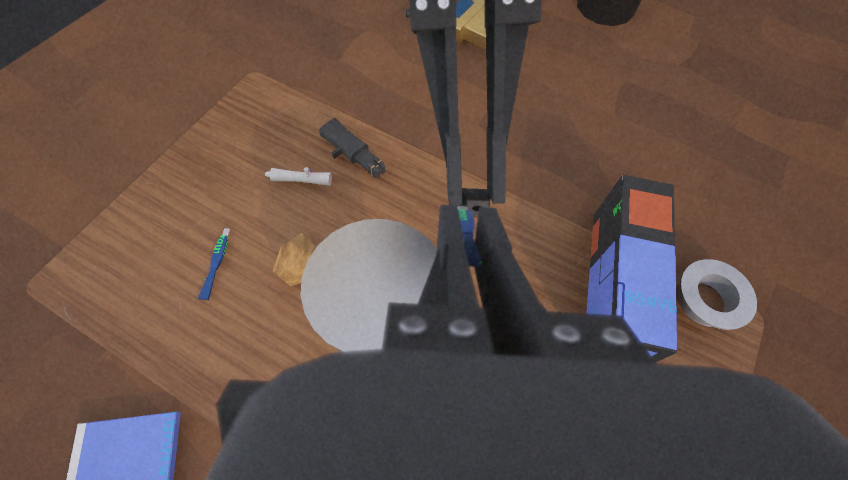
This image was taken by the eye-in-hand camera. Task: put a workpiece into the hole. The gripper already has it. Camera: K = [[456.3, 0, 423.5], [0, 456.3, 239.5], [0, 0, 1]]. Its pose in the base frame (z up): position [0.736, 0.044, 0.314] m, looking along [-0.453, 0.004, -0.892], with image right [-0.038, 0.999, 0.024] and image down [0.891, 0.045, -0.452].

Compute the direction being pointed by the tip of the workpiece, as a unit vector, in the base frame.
[-0.74, 0.03, -0.67]
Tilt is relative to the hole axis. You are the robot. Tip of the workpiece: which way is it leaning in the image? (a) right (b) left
a
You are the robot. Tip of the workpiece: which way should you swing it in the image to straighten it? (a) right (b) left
b
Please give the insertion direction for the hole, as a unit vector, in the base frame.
[-0.67, -0.01, -0.74]
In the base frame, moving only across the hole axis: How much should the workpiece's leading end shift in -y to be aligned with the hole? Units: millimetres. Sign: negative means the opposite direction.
-7.5
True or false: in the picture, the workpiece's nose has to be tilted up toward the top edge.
False
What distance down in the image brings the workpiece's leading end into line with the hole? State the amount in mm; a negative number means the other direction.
+1.9
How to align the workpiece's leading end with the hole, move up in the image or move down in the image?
down
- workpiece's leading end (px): (462, 208)
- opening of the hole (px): (477, 208)
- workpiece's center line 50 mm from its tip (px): (468, 253)
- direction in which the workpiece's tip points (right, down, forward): [0.04, -0.35, 0.94]
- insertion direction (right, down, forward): [0.00, -0.27, 0.96]
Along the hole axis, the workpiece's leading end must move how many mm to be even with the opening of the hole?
Can't tell exactly when looking along the axis: roughly 0 to 16 mm. A look from the side would settle it.
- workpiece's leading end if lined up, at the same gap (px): (480, 212)
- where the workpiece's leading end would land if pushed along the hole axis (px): (460, 204)
